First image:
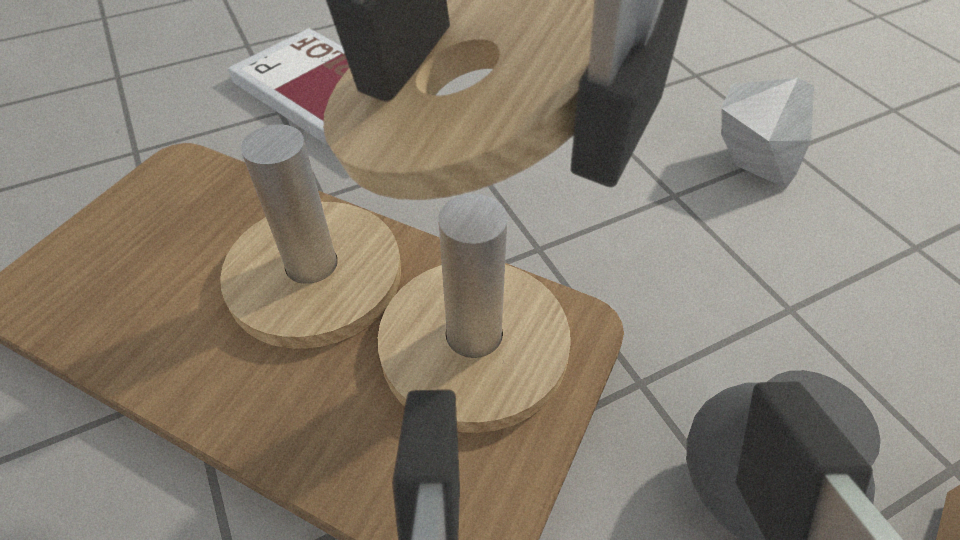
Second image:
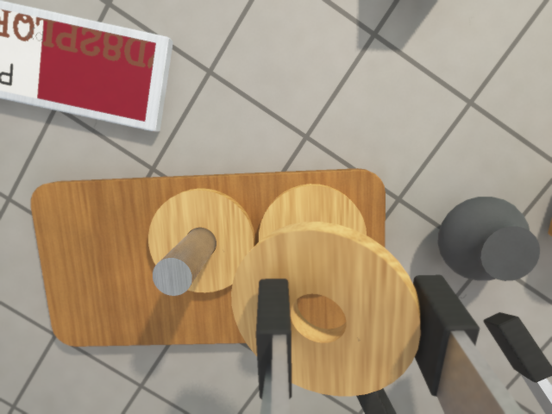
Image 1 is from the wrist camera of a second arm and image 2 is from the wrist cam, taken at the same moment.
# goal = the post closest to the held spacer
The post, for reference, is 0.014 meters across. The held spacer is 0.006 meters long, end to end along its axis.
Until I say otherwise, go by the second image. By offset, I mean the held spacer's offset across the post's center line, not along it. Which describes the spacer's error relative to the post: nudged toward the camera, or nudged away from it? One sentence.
It's nudged toward the camera.

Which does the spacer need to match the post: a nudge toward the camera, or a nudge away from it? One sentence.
It needs a nudge away from the camera.

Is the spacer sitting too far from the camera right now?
No

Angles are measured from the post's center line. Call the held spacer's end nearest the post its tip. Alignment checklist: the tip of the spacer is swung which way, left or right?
right

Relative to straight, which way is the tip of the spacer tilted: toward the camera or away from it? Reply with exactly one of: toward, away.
toward

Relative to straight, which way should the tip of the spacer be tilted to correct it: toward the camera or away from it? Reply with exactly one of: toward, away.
away

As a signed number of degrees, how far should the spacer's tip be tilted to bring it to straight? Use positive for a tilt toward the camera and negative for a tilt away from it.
-6°

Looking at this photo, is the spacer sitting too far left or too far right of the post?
It's sitting too far left.
